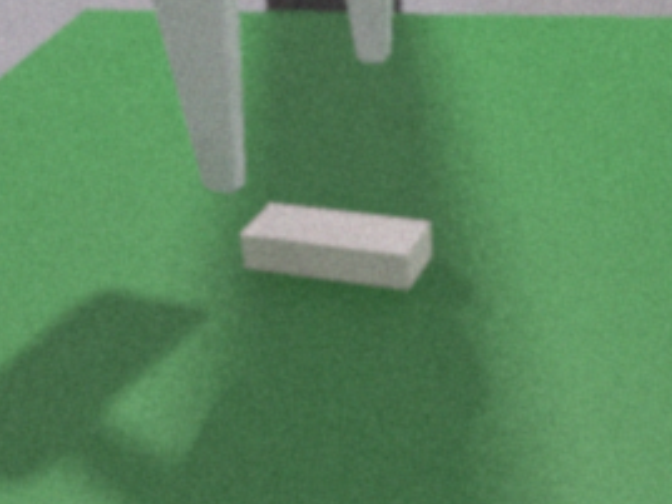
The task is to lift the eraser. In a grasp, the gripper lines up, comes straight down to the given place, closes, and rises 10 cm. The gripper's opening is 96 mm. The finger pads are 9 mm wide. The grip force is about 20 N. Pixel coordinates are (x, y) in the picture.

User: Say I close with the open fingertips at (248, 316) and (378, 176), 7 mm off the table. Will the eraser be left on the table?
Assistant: No
